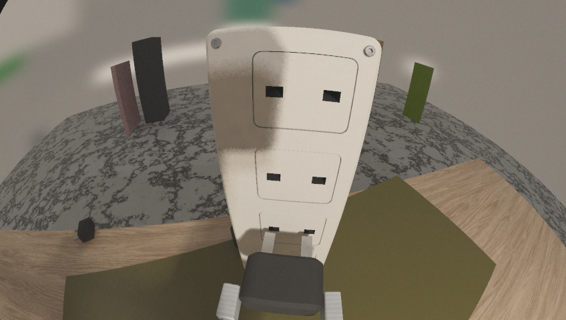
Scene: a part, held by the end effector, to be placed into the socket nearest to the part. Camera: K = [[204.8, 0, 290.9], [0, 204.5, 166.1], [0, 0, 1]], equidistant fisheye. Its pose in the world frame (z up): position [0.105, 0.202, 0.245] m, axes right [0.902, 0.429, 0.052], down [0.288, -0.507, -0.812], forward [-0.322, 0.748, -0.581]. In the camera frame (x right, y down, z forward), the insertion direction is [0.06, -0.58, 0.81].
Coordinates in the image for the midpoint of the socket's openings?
(291, 230)
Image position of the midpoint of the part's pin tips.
(288, 235)
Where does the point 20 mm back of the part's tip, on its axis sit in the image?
(285, 265)
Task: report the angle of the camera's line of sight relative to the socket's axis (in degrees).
53
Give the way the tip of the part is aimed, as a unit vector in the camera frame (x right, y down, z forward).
[0.09, -0.63, 0.77]
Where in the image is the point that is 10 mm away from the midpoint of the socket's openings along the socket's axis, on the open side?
(290, 243)
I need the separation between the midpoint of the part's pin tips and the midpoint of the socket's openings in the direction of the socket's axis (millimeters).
4.7
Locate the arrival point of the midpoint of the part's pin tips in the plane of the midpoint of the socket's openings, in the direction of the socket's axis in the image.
(289, 229)
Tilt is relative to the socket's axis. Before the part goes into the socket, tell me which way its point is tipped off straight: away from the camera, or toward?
Toward
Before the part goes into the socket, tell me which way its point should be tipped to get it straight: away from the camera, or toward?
Away
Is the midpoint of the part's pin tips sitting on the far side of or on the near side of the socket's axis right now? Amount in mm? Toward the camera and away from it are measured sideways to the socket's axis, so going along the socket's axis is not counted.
0.9 mm to the near side
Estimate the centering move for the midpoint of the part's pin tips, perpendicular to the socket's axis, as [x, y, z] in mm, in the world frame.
[1.5, 0.6, -0.9]
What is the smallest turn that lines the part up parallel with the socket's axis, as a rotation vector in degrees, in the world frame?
[-4, -1, 1]
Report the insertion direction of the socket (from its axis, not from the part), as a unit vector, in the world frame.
[-0.37, 0.93, 0.00]
